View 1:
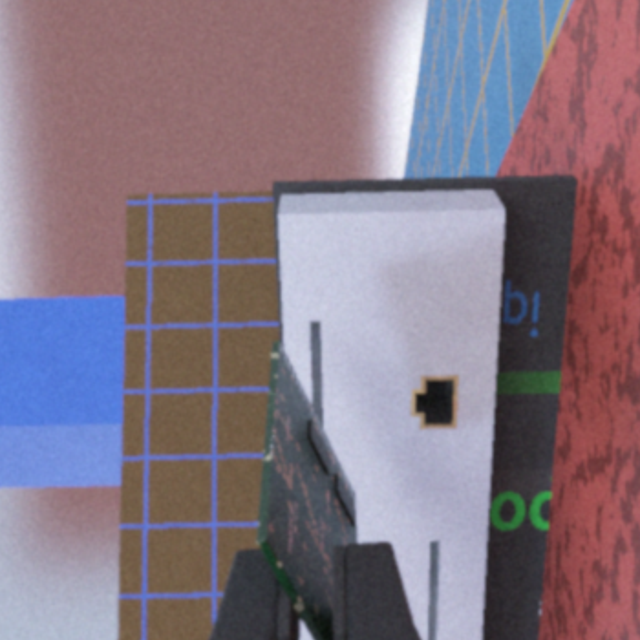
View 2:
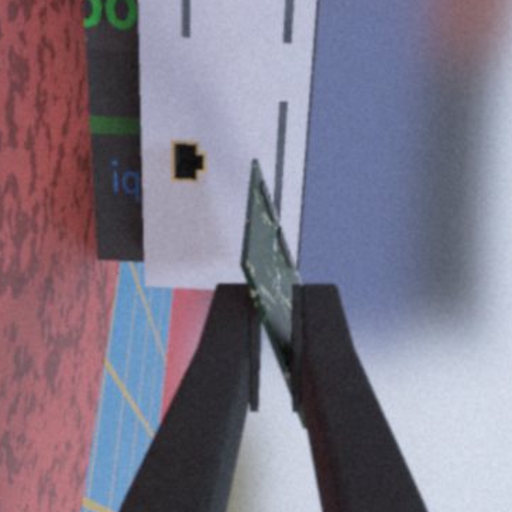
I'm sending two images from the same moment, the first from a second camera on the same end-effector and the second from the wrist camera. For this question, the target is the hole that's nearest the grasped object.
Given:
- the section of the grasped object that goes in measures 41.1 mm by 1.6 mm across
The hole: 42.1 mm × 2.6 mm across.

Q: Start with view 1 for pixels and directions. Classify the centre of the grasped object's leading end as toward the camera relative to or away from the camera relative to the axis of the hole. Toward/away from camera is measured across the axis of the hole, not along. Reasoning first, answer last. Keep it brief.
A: View 1: tip at (315, 420), hole at (317, 405)
View 2: tip at (278, 224), hole at (279, 166)
Let g be the gap along the axis, d the offset away from view 1's camera, and s the offset to the right in view 1
s ≈ -0.4 mm
In view 1 it looks 3.3 mm out along the axis: 0.42 g + 0.91 d = 3.3
In view 2 it looks 16.2 mm out along the axis: 0.41 g - 0.91 d - 0.08 s = 16.2
Solving: g = 23.5 mm, d = -7.2 mm
So: toward

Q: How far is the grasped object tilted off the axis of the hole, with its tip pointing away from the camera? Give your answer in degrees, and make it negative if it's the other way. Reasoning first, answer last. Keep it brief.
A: If it were straight, the grasped object would be seen about 26° from end-on
It's seen about 31° from end-on
Its tail end leans 31 - 26 = 5° away from the camera, so its tip points toward the camera
So: -5

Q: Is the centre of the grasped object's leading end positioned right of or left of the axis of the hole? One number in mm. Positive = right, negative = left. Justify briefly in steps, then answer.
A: Tip at (315, 420), hole at (317, 405)
Gap along the axis ≈ 23.3 mm
Pushed straight in, it lands at (316, 376)
Its miss has a component of 1.6 px left
Scale that way ≈ 4.28 px/mm
Offset = 1.6 / 4.28 = 0.4 mm
So: -0.4

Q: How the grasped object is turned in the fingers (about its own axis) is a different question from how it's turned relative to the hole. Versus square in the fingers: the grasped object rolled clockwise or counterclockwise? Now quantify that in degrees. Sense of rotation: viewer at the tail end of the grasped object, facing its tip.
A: counterclockwise, 19°

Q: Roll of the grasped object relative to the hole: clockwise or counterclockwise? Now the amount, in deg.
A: counterclockwise, 21°

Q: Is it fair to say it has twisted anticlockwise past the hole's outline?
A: Yes
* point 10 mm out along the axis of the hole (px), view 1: (317, 423)
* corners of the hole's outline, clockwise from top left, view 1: (309, 321), (320, 320), (325, 482), (314, 483)
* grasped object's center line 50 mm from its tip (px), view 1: (315, 573)
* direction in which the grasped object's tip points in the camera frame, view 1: [-0.01, -0.52, 0.85]
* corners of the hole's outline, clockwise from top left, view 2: (279, 101), (288, 101), (279, 227), (271, 226)
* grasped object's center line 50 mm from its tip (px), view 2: (277, 313)
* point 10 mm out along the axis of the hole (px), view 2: (279, 180)
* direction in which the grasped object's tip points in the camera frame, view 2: [0.00, -0.36, 0.93]
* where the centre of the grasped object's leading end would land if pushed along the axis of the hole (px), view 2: (278, 187)
